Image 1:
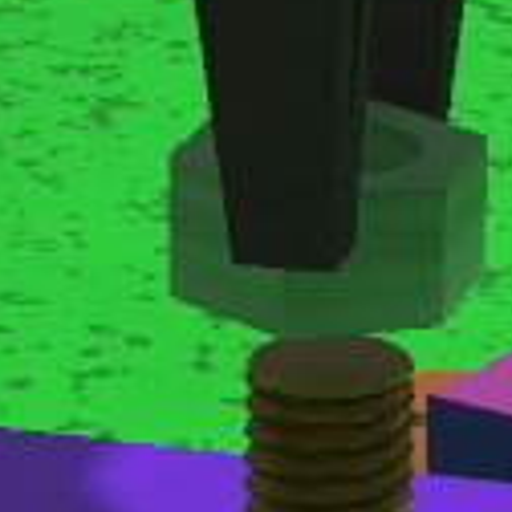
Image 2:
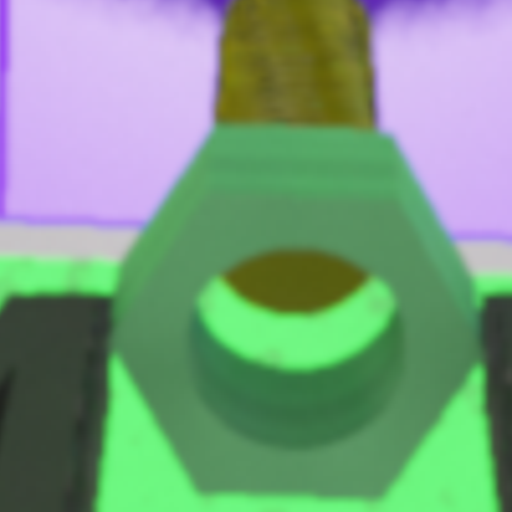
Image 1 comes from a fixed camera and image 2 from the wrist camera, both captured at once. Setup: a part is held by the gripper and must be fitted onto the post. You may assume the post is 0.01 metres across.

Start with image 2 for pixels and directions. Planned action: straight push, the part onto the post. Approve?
Yes. It's lined up and straight, so slide it straight on.
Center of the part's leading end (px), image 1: [328, 287]
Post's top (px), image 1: [330, 358]
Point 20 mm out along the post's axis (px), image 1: [333, 22]
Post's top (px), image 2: [295, 237]
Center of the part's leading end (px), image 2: [296, 270]
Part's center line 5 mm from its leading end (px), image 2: [296, 316]
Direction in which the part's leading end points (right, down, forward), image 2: [0.00, -0.21, 0.98]
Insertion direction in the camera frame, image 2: [0.00, -0.21, 0.98]
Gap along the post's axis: 4.3 mm
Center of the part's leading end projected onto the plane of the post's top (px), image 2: [296, 234]
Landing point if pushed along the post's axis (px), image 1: [327, 358]
